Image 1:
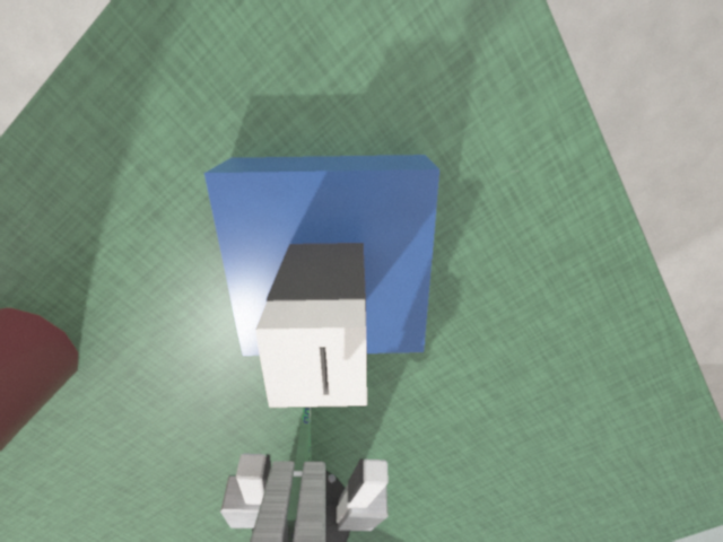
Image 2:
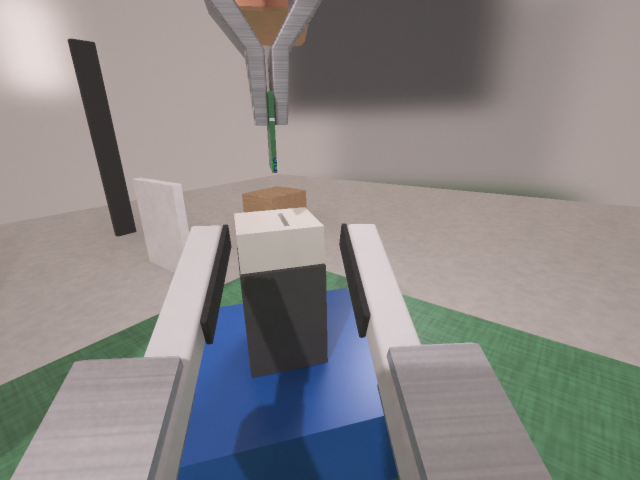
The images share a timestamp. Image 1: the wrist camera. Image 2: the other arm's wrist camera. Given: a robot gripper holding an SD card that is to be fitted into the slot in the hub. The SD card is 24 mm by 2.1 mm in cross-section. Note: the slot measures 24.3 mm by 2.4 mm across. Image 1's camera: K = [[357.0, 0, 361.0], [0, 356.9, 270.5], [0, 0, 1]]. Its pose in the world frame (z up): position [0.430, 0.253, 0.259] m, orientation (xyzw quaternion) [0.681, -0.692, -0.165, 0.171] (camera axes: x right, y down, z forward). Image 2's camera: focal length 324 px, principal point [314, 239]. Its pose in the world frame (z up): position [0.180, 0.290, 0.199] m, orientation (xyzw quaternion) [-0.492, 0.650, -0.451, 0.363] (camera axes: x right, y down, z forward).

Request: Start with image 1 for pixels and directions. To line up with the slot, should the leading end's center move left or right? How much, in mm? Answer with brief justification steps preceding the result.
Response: Leading end at [307, 432], slot at [324, 372]
Gap along the axis ≈ 24.6 mm
Pushed straight in, it lands at [315, 376]
Its miss has a component of 8.4 px left
Scale that way ≈ 2.64 px/mm
Offset = 8.4 / 2.64 = 3.2 mm
Answer: Right, 3.2 mm

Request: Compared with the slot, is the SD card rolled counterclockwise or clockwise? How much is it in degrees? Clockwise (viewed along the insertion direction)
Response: Clockwise, 4°

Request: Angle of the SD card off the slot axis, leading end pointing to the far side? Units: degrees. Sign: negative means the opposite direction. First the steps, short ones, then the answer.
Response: Leading end at [307, 432]
10 mm back along its center line: [303, 461]
If it were straight, that would be at [303, 461]
The difference has a component of 0.0 px to the far side
At about 2.16 px/mm, that's 0.0 / 2.16 = 0.0 mm
Its back end leans asin(0.0 / 10) = 0° that way
Answer: 0

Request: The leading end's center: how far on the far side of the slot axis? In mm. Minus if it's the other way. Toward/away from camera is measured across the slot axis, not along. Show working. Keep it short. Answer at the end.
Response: Image 1: leading end at [307, 432], slot at [324, 372]
Image 2: leading end at [273, 169], slot at [283, 219]
Let g be the gap along the axis, d the offset away from image 1's camera, and s the offset to the right in image 1
s ≈ -3.2 mm
In image 1 it looks 18.9 mm out along the axis: 0.69 g + 0.72 d + 0.01 s = 18.9
In image 2 it looks 23.0 mm out along the axis: 0.96 g - 0.27 d = 23.0
Solving: g = 24.7 mm, d = 2.6 mm
Answer: 2.6
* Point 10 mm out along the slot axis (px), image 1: [322, 392]
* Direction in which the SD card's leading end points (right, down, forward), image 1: [-0.03, -0.47, 0.88]
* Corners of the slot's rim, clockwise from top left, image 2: [277, 213], [281, 213], [290, 225], [284, 226]
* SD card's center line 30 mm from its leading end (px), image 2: [269, 98]
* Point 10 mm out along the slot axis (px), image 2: [281, 199]
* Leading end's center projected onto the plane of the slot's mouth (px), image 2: [276, 221]

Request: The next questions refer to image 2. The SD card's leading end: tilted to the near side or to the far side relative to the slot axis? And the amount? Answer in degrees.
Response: 0°
